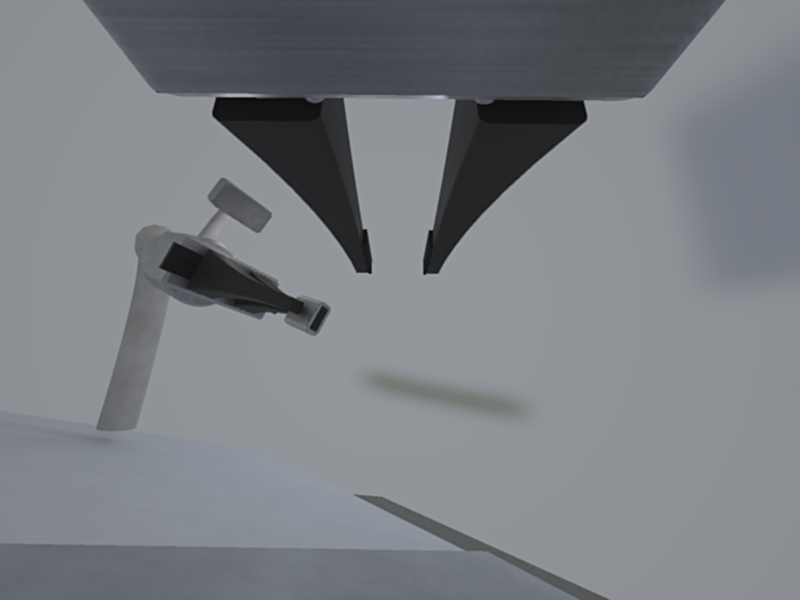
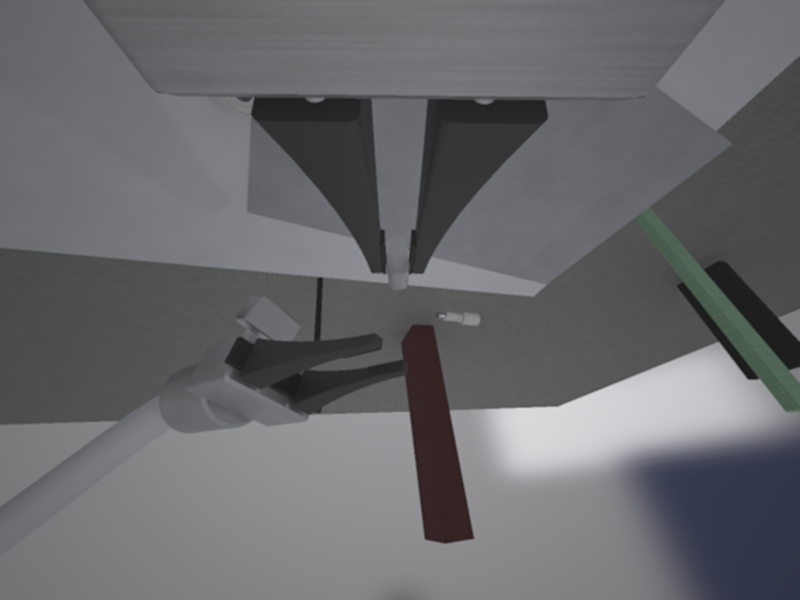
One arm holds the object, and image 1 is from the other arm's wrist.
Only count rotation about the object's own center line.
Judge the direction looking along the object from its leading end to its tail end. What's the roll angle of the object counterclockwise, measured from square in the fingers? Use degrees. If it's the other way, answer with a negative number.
-6.4
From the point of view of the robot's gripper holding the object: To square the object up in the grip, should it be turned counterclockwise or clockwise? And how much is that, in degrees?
clockwise, 6.4°
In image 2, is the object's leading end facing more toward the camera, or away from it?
away
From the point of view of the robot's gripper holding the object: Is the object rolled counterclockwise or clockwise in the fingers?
counterclockwise
